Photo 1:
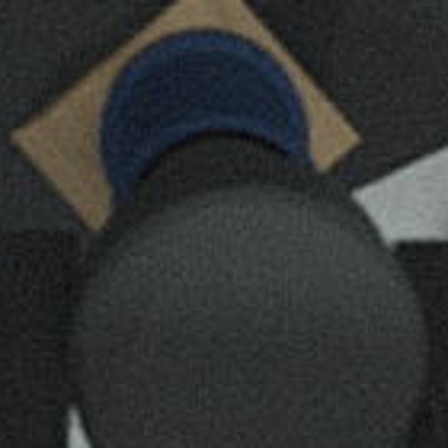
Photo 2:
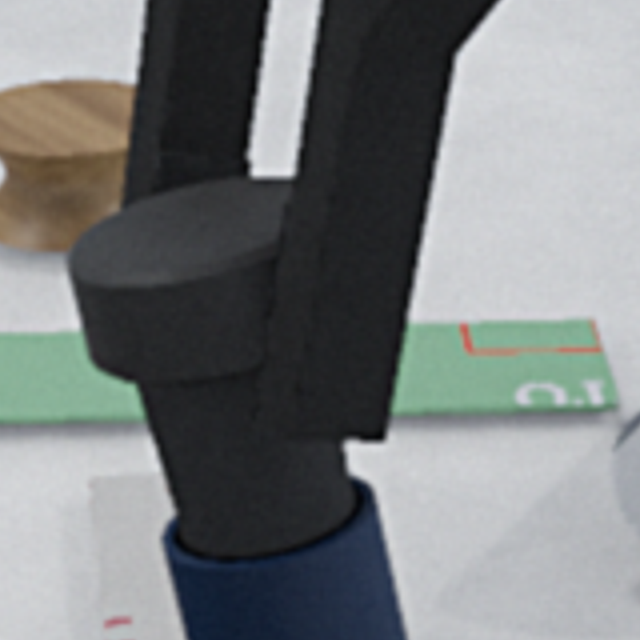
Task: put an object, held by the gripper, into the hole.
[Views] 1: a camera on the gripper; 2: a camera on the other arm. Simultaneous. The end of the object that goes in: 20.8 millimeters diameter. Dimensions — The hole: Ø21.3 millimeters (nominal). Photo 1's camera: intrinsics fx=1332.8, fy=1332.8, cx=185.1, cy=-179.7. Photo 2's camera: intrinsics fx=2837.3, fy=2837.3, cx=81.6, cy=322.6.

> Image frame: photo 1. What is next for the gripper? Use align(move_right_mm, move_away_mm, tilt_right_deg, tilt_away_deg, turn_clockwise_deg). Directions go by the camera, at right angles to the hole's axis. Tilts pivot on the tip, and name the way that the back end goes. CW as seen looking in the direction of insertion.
align(-0.1, 0.0, 0, 0, 0)
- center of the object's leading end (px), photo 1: (222, 227)
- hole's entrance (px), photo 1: (221, 227)
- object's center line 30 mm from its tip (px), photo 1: (245, 348)
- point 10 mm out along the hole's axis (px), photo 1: (227, 261)
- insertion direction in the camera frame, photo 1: [-0.04, -0.03, 1.00]
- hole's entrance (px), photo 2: (268, 517)
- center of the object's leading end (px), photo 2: (267, 515)
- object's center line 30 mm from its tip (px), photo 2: (207, 258)
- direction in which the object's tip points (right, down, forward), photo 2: [0.23, 0.92, 0.33]
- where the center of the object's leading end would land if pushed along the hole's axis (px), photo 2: (267, 516)
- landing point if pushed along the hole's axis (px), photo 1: (222, 227)
